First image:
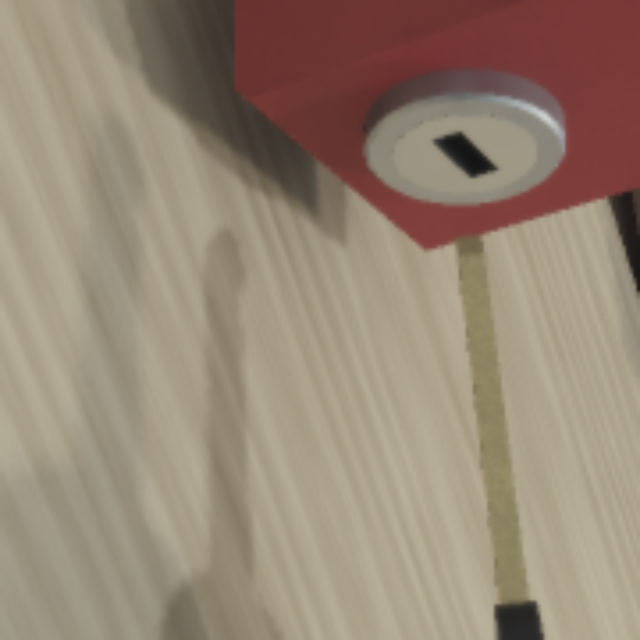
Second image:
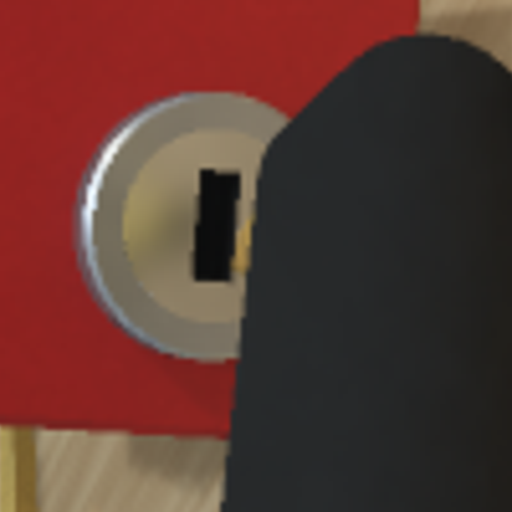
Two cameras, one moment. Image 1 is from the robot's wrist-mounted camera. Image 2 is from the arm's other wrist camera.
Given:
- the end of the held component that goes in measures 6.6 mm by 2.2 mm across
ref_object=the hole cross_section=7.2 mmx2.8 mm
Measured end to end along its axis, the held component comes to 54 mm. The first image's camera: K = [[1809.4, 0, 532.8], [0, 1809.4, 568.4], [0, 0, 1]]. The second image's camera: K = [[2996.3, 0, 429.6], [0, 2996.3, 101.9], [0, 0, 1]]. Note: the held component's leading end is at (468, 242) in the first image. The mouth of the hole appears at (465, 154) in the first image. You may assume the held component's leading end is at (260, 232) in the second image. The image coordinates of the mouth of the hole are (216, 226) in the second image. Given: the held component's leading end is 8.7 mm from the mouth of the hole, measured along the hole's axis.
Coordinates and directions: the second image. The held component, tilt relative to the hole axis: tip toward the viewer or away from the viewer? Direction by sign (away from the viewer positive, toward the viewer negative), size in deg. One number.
3

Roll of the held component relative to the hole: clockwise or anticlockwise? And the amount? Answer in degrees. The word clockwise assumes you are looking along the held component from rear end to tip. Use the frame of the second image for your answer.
Clockwise, 26 degrees

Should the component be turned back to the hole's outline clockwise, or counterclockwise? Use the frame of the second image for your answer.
counterclockwise

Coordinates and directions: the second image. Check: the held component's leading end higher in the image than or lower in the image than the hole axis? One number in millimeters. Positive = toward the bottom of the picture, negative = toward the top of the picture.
0.2
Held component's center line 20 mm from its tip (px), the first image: (495, 456)
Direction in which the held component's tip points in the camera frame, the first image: [-0.12, -0.94, 0.32]
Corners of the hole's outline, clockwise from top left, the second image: (200, 168), (241, 172), (231, 283), (190, 279)
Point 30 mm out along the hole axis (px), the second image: (387, 239)
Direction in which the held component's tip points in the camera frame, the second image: [-0.33, 0.05, 0.94]
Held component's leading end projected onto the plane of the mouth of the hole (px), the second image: (216, 228)
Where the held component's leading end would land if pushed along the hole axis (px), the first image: (464, 154)
